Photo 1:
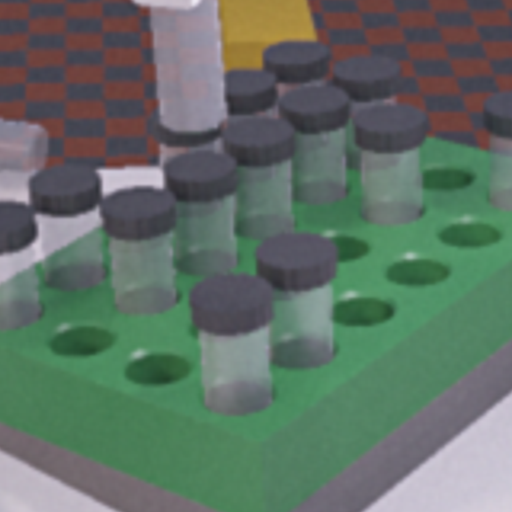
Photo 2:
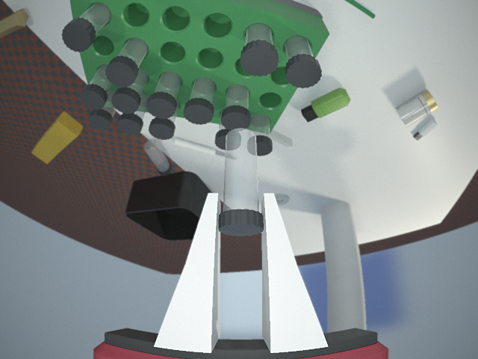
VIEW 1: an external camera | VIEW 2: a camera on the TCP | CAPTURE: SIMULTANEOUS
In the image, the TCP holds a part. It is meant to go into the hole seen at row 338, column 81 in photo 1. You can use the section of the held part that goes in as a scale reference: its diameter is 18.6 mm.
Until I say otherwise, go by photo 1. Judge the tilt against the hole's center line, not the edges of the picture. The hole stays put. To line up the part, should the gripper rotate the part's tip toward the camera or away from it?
Rotate the tip 2° toward the camera.
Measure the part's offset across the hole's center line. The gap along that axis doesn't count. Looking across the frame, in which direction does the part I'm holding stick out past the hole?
To the right.
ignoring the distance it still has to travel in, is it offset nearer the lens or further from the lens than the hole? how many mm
further from the lens, 6 mm
